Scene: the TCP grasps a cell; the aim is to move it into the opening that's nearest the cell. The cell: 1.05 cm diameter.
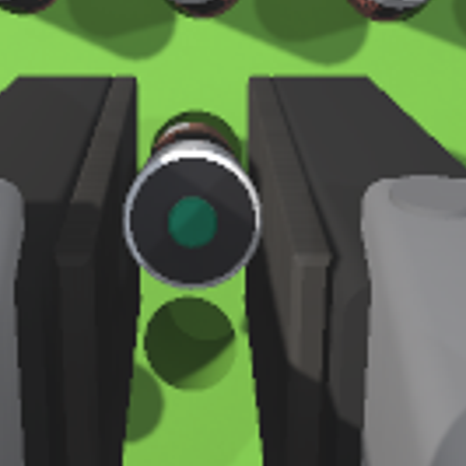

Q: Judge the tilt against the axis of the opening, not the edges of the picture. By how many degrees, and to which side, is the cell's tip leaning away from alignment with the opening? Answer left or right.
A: 7 degrees, left

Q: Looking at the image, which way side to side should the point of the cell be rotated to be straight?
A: Right

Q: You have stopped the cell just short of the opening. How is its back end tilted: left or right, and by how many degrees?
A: Right, 7°
